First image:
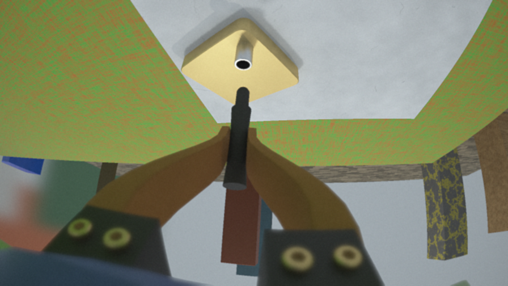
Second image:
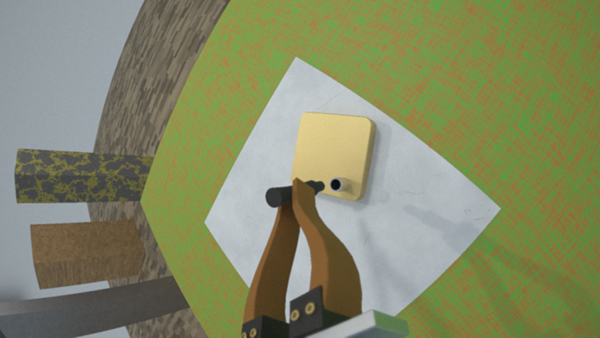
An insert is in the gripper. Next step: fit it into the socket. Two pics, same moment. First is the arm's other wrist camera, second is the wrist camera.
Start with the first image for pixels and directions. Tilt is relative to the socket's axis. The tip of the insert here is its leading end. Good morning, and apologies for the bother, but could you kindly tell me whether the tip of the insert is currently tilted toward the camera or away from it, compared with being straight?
Away
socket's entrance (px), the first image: (243, 64)
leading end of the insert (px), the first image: (243, 90)
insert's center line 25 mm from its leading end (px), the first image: (240, 123)
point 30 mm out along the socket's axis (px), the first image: (239, 102)
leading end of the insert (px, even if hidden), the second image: (321, 185)
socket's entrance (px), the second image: (335, 184)
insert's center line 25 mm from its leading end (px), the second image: (305, 190)
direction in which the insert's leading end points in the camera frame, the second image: [0.52, -0.07, 0.85]
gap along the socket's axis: 20 mm
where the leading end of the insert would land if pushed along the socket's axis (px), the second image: (333, 185)
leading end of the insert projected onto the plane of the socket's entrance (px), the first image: (245, 65)
